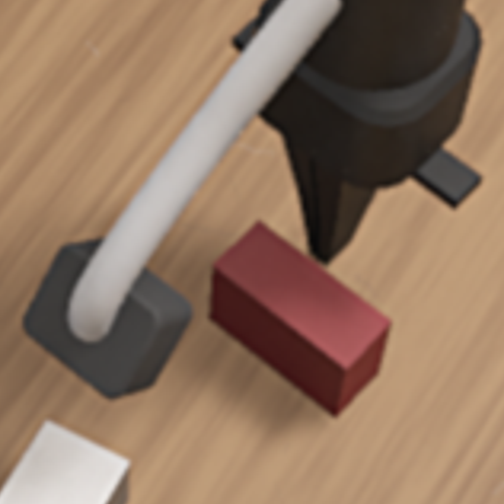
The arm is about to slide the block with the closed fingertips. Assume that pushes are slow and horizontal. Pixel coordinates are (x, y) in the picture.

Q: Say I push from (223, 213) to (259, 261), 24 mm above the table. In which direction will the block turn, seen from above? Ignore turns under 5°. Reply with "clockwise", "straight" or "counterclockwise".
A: straight
